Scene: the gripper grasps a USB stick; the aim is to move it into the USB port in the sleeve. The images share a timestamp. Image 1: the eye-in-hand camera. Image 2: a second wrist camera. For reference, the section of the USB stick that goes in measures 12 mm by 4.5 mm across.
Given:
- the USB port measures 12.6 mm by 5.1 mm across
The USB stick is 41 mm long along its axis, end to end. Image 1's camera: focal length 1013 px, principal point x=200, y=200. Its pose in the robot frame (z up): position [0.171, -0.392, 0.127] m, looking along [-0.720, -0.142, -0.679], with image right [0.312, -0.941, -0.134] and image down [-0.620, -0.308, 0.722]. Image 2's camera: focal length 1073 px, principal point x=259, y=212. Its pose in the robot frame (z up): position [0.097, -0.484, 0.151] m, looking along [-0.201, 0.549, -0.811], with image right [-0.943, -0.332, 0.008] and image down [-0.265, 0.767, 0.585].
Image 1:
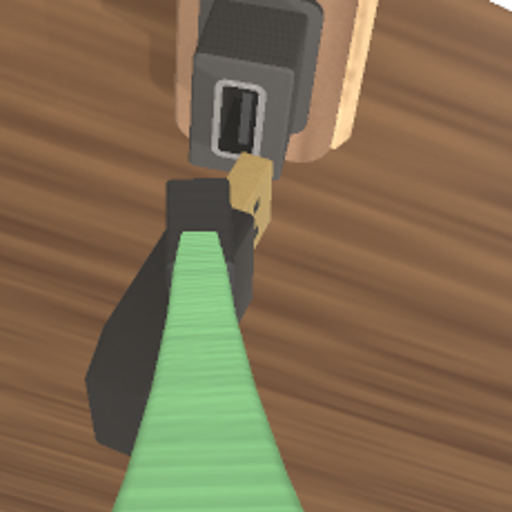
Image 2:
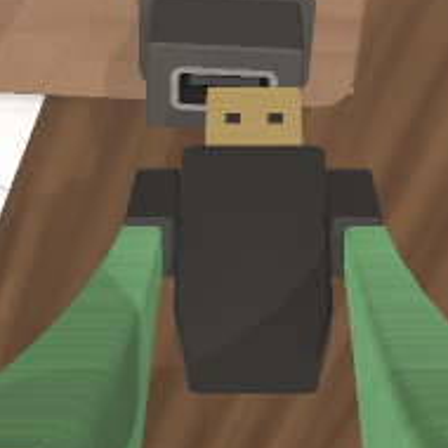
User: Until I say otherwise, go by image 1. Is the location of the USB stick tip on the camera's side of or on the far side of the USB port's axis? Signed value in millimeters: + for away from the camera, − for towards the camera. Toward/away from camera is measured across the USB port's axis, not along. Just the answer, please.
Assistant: 3
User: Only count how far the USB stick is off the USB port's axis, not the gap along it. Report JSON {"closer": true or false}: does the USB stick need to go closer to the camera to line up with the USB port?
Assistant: {"closer": true}
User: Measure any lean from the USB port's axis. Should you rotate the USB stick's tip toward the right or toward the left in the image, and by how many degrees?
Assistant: Toward the left, 11°
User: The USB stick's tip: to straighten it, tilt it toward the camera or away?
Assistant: Away, by 2°.
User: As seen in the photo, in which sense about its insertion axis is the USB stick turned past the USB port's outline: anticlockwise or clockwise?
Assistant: anticlockwise
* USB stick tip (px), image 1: x=256, y=186
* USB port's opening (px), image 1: x=237, y=121
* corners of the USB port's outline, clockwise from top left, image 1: x=222, y=84, x=259, y=90, x=252, y=157, x=217, y=150
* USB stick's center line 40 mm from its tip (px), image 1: x=123, y=417
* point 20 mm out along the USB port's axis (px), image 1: x=206, y=224
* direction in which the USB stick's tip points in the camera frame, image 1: [0.41, -0.66, 0.63]
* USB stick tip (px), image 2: x=254, y=97
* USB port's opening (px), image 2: x=223, y=90
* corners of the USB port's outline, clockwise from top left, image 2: x=178, y=72, x=270, y=77, x=268, y=107, x=177, y=103
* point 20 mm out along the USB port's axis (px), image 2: x=220, y=182
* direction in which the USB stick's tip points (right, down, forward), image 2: [0.00, -0.79, 0.61]
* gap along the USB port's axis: 8 mm
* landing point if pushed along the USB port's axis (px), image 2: x=254, y=63
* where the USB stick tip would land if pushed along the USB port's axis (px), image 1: x=267, y=147
